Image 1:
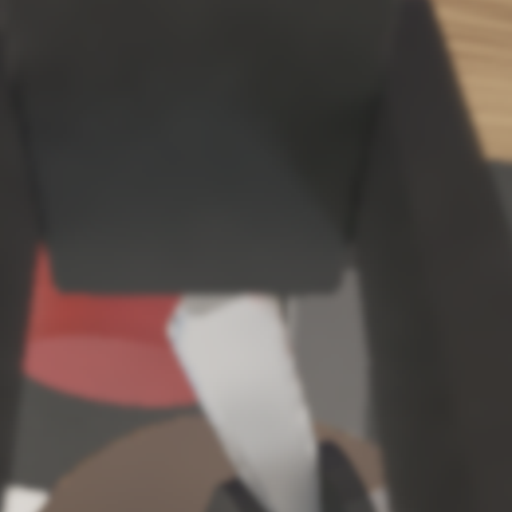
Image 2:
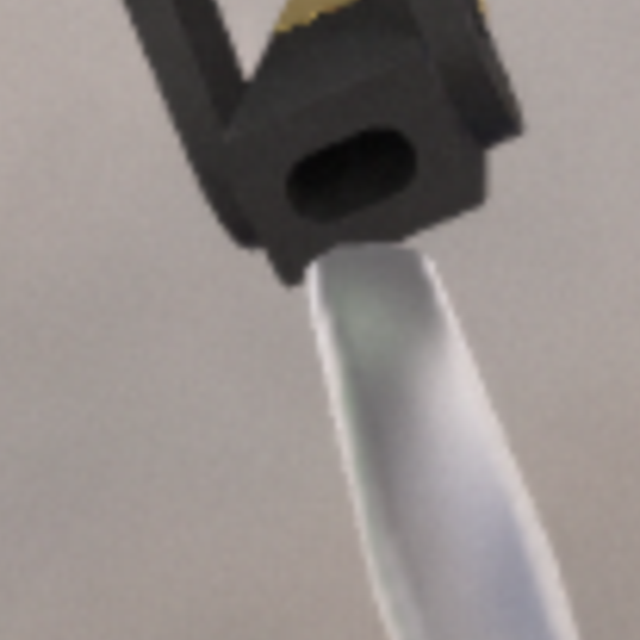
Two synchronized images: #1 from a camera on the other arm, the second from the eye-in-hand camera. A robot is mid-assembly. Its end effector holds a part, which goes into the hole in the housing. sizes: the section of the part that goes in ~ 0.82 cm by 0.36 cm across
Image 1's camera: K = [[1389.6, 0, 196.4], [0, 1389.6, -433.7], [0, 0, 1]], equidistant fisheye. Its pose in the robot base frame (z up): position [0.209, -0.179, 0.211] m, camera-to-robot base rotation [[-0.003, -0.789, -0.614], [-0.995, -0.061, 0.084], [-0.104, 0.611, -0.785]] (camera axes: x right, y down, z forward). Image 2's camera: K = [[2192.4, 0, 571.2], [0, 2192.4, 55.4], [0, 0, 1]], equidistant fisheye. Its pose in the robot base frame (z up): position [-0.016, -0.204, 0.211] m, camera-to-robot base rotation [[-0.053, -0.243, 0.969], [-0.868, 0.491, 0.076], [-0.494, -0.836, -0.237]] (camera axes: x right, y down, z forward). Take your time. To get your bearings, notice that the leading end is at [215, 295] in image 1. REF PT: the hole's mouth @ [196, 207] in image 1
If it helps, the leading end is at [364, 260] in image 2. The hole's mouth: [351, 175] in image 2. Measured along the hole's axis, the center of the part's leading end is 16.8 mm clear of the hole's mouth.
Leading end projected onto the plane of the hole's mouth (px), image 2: [377, 188]
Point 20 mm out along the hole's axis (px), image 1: [196, 333]
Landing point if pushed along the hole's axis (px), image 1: [218, 183]
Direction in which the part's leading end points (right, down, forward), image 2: [-0.18, -0.21, 0.96]
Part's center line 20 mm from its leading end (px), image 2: [397, 366]
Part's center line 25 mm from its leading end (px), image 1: [253, 394]
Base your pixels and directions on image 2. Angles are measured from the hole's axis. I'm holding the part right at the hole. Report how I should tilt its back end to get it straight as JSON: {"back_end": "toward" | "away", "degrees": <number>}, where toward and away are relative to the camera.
{"back_end": "away", "degrees": 2}
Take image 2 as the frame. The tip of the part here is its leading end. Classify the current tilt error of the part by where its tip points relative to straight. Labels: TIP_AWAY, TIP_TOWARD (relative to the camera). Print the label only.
TIP_AWAY
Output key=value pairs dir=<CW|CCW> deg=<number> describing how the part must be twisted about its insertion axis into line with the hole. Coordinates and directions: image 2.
dir=CCW deg=23
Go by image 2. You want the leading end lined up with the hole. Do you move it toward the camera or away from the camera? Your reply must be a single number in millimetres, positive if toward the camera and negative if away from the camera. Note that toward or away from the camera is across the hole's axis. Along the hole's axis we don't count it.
1
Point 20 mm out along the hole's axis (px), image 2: [332, 261]
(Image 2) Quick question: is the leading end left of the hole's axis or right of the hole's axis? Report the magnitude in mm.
2 mm right
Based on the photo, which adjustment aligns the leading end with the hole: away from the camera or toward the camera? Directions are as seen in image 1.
Toward
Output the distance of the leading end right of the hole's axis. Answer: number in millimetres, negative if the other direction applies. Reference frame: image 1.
1
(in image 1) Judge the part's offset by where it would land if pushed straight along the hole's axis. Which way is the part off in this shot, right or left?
It's off to the right.
